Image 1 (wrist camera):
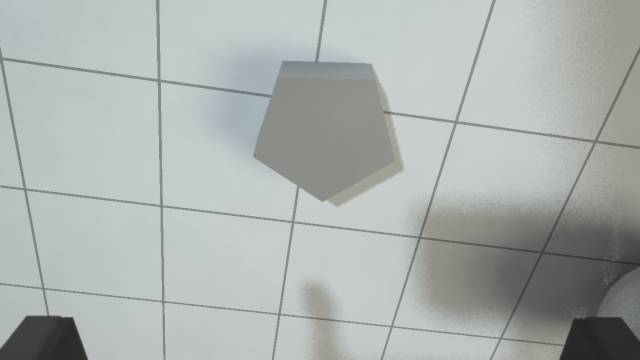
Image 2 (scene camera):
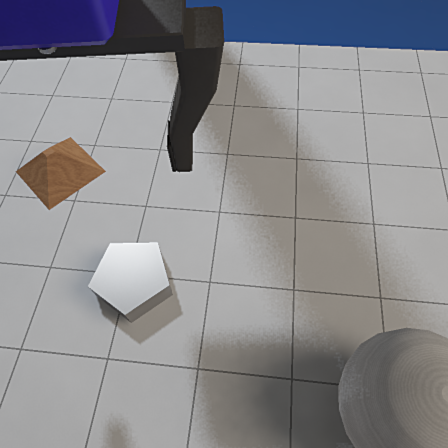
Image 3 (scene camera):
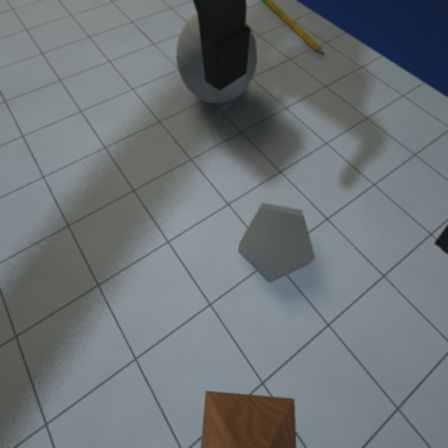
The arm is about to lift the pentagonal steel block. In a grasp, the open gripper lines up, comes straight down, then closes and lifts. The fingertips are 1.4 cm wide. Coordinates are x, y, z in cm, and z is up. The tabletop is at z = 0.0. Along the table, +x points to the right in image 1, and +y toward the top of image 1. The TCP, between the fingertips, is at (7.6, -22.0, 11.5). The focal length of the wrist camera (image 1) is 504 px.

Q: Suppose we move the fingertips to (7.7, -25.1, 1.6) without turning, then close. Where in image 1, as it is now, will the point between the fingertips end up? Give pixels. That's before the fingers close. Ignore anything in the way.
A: (325, 191)

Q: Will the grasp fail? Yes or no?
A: Yes
